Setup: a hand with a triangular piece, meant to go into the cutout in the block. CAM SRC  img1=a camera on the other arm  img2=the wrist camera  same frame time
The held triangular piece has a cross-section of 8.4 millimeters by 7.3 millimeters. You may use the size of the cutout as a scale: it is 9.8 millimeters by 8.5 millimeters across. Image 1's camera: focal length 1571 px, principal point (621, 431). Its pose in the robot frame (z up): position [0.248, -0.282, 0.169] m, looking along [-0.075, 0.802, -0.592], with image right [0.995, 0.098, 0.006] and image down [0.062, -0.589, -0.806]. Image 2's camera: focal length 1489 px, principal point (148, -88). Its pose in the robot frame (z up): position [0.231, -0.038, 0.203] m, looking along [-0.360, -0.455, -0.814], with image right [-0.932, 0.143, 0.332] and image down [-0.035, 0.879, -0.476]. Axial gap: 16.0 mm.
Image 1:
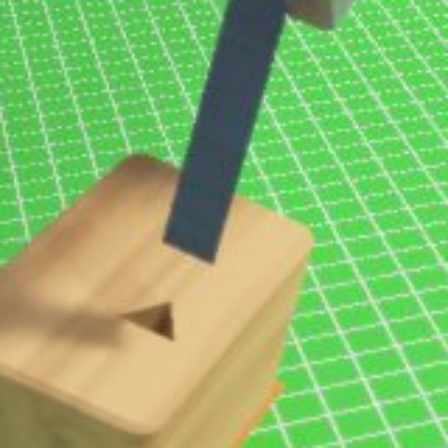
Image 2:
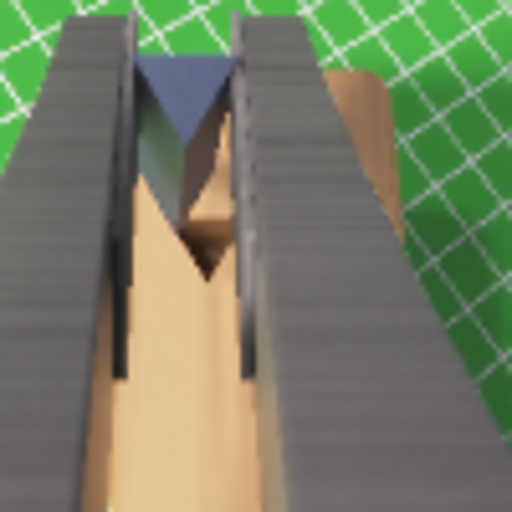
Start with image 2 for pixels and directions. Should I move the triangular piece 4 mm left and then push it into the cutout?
Not yet. That move goes the wrong way. Swing the triangular piece's rear end 11 deg to the far side, pivoting on its tip. Shift the triangular piece 4 mm right. Then slide it straight in.

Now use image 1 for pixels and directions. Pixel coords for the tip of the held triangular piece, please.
(194, 249)

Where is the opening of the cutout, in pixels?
(154, 319)

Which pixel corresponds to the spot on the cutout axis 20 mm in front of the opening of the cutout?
(176, 217)

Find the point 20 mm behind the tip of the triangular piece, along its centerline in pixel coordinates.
(229, 127)

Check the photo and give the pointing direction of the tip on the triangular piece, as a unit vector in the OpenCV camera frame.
[-0.37, 0.80, 0.46]

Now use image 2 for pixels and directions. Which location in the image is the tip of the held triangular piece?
(176, 194)

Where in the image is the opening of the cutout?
(206, 239)

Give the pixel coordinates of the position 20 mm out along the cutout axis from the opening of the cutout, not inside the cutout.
(209, 182)

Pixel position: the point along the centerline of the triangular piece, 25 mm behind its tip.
(179, 155)

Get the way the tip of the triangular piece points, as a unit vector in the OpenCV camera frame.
[0.00, 0.33, 0.94]

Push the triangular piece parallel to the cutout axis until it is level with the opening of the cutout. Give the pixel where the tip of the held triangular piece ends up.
(176, 239)

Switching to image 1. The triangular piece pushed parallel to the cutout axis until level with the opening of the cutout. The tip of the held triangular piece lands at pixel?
(176, 329)

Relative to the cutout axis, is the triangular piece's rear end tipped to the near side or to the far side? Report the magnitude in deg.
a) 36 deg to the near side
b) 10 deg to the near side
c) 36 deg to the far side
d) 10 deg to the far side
d

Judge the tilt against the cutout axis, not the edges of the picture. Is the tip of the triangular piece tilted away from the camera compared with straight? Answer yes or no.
no

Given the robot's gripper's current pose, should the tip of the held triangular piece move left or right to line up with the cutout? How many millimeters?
3 mm left

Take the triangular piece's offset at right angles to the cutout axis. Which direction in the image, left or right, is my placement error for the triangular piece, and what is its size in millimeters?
Right, 3 mm
